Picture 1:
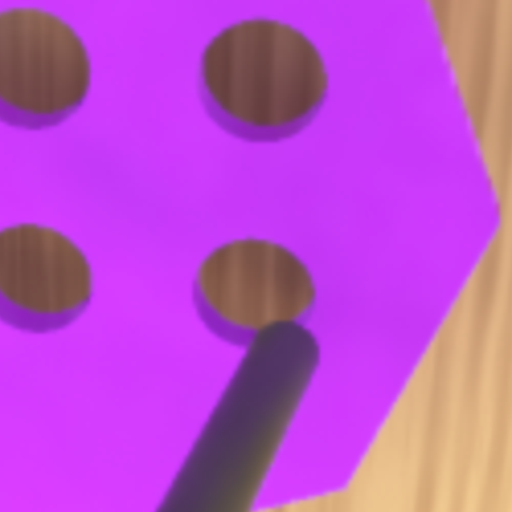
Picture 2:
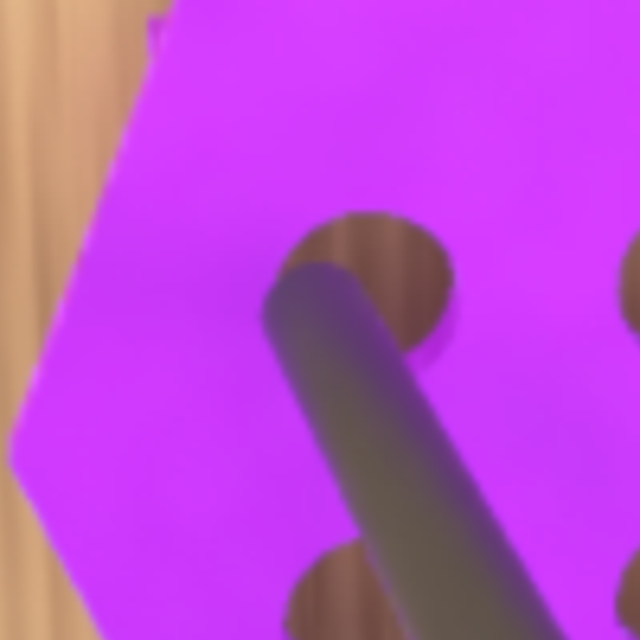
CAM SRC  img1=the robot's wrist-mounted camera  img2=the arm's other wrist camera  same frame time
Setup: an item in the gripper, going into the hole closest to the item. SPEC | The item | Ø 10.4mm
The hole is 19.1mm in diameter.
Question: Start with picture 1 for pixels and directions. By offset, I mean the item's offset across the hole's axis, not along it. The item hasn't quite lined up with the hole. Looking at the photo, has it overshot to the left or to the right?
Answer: It has overshot to the right.
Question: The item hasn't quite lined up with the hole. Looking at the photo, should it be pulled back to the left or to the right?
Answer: It should be pulled back to the left.
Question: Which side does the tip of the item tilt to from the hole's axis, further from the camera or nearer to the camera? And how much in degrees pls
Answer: Further, 3°
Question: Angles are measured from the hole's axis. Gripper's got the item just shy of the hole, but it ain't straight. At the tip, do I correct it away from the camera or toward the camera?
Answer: Toward
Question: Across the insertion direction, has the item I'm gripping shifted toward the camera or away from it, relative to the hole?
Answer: It has shifted away from the camera.
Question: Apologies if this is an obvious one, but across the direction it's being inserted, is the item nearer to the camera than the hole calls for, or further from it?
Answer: further
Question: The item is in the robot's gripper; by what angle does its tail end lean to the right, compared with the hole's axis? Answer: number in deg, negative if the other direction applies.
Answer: -7
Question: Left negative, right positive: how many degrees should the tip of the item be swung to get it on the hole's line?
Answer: -7°
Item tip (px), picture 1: (285, 352)
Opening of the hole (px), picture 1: (253, 294)
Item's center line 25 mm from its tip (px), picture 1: (249, 422)
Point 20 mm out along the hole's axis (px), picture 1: (239, 354)
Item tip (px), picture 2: (314, 313)
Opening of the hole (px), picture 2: (367, 302)
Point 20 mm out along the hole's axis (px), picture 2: (387, 369)
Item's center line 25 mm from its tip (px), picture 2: (371, 420)
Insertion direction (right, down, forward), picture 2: [-0.17, -0.29, 0.94]
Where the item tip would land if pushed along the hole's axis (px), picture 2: (305, 274)
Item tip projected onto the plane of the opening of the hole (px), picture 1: (292, 316)
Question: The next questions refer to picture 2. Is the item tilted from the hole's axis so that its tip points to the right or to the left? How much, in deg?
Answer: Left, 6°
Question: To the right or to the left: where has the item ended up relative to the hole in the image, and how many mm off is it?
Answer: To the left, 5.2 mm
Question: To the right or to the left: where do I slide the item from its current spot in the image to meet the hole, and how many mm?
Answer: To the right, 5.2 mm
